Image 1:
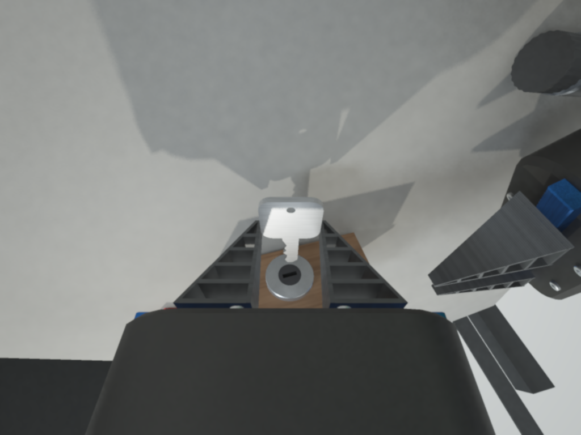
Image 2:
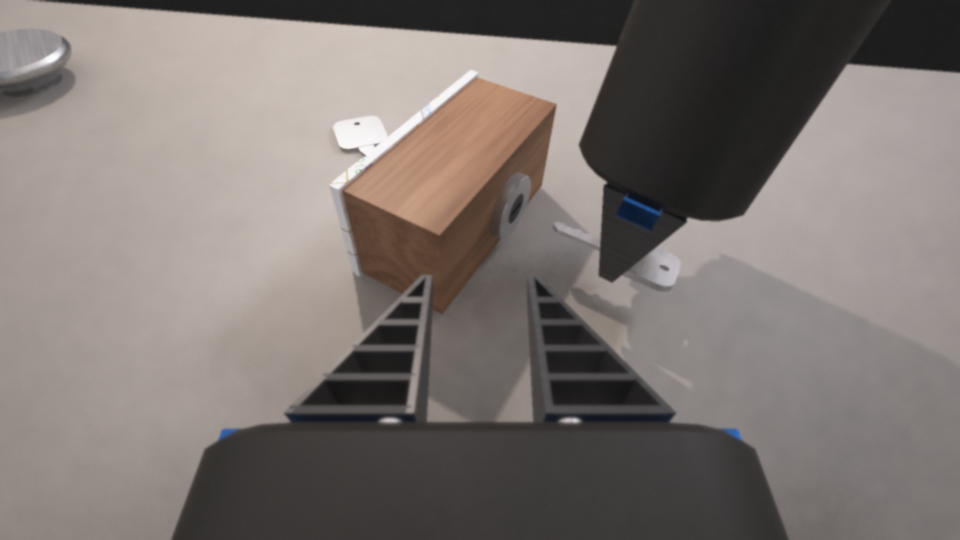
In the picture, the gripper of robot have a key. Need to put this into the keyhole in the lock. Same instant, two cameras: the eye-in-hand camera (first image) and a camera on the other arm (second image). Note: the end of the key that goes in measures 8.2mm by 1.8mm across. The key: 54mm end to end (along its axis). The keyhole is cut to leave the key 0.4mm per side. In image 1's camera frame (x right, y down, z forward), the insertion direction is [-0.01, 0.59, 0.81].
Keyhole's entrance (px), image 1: (289, 274)
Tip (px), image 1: (289, 260)
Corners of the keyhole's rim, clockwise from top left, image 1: (282, 274), (296, 270), (297, 274), (283, 278)
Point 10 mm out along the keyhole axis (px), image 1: (289, 267)
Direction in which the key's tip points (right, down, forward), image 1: [-0.01, 0.59, 0.81]
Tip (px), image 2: (553, 224)
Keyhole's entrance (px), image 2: (516, 208)
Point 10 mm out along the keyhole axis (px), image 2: (536, 217)
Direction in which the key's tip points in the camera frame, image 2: [-0.86, -0.41, 0.29]
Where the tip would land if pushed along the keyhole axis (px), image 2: (516, 208)
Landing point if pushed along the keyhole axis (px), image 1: (289, 274)
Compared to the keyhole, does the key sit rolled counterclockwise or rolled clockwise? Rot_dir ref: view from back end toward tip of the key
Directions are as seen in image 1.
Clockwise
